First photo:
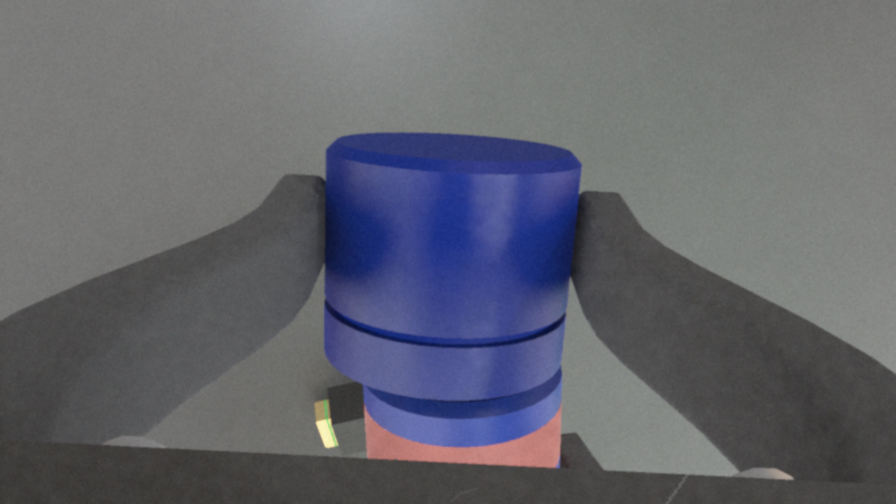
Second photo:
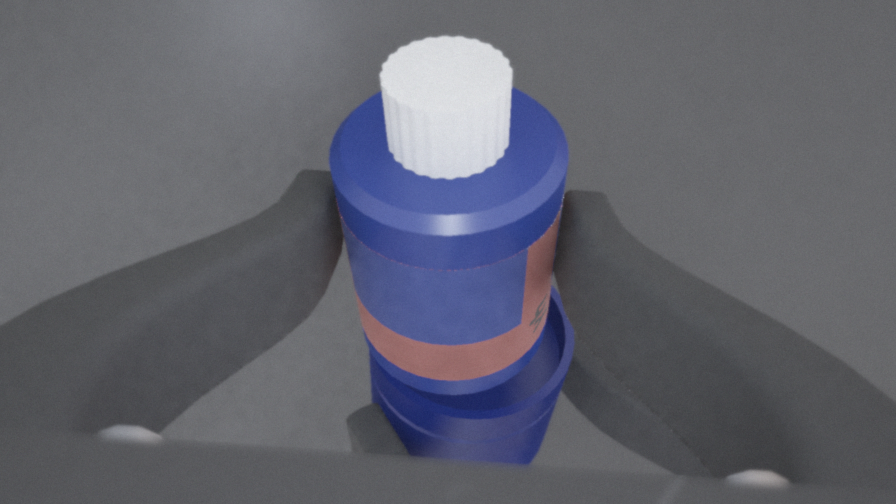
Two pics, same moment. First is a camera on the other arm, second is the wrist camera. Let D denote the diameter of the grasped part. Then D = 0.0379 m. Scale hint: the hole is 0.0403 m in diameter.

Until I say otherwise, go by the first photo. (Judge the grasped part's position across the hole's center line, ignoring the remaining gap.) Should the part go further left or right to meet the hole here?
left
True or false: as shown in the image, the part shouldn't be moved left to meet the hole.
False
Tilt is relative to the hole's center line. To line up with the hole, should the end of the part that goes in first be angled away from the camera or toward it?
away
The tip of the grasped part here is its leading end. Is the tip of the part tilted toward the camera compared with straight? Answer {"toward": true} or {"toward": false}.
{"toward": true}
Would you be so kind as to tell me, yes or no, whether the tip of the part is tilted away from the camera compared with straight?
No
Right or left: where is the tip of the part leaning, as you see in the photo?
left
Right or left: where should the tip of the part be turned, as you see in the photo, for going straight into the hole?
right
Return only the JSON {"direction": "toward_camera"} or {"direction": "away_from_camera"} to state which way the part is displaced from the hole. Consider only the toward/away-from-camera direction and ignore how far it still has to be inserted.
{"direction": "away_from_camera"}
